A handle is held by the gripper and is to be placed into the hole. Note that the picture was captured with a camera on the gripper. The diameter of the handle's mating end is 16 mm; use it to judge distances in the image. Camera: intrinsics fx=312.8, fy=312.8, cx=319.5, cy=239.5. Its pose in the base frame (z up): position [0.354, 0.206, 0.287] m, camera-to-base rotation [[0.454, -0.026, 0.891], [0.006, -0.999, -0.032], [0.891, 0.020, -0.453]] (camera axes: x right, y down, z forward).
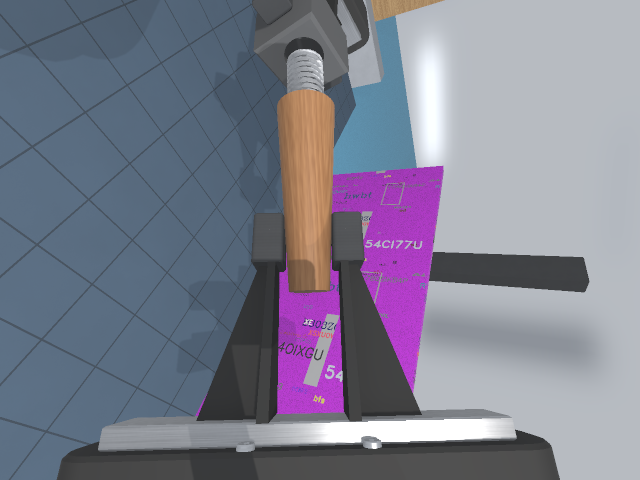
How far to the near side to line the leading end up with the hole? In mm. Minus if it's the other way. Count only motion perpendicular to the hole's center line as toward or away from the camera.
-1

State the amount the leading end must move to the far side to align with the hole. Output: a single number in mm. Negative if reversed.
1

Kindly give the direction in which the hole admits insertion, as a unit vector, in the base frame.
[0.35, 0.91, -0.21]

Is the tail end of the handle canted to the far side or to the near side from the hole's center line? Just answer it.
Far side

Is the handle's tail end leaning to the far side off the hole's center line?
Yes

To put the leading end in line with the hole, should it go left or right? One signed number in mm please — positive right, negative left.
0

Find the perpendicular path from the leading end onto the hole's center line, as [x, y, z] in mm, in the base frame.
[0.3, -0.2, -0.6]

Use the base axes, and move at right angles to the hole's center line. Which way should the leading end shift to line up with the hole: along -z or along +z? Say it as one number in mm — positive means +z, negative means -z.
-1

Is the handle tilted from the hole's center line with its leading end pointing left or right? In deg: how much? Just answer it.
Left, 1 degree

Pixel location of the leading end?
(305, 62)

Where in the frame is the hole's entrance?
(304, 56)

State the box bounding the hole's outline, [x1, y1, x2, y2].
[284, 37, 323, 73]

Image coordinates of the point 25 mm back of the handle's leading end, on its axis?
(306, 113)

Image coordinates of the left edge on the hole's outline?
(284, 55)

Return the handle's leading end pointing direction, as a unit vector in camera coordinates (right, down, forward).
[-0.03, -0.97, 0.23]

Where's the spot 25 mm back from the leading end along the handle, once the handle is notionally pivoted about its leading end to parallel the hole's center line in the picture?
(305, 107)

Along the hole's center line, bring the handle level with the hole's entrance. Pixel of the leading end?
(304, 55)
